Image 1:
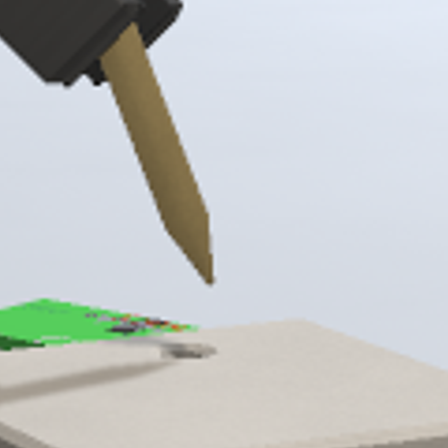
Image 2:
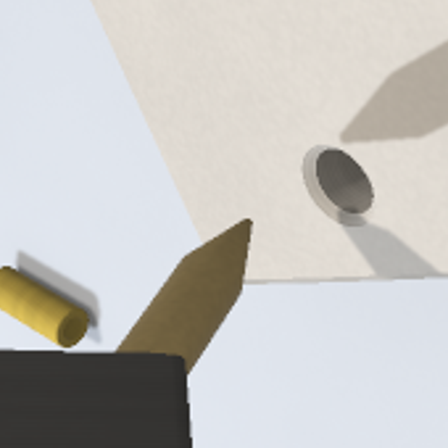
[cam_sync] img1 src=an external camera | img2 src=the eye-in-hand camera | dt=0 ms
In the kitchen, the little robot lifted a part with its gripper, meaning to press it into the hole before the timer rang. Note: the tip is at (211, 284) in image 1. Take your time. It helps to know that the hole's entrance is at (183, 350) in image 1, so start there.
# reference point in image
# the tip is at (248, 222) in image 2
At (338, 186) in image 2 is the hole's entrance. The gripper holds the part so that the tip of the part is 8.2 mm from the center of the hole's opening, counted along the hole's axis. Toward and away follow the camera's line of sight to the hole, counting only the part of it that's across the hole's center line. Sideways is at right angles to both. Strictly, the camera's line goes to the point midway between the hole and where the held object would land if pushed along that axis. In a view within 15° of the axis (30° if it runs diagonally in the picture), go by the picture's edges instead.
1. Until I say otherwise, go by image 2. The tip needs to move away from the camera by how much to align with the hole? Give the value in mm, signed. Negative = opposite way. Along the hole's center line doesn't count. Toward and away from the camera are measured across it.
-3
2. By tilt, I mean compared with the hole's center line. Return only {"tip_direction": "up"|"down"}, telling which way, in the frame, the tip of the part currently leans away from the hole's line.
{"tip_direction": "up"}
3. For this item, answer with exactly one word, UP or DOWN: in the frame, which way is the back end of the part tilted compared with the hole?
DOWN
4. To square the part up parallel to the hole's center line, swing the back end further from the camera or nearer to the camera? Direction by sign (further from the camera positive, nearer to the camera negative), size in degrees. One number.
+17
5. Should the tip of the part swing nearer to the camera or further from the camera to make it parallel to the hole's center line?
nearer
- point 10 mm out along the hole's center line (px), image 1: (184, 270)
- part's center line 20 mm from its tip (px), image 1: (153, 136)
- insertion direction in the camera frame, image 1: [0.00, 1.00, 0.06]
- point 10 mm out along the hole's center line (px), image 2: (262, 242)
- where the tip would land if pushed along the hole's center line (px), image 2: (309, 177)
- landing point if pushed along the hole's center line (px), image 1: (210, 349)
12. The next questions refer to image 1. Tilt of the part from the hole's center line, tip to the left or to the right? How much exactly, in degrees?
21° right
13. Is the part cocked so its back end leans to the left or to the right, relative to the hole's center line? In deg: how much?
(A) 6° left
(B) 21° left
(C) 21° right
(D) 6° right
B
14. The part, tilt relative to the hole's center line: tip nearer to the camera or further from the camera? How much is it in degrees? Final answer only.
4° further
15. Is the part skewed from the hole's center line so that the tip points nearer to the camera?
no
